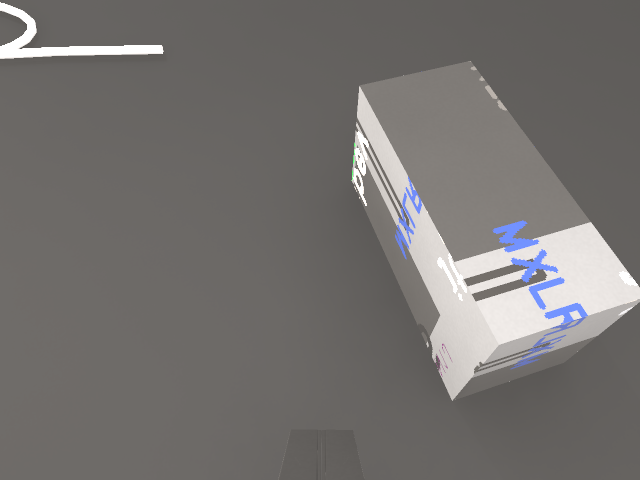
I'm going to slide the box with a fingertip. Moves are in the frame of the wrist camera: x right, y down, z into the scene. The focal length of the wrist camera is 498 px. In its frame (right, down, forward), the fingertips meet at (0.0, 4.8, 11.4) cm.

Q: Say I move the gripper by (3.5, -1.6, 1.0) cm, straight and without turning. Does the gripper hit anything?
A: Yes.
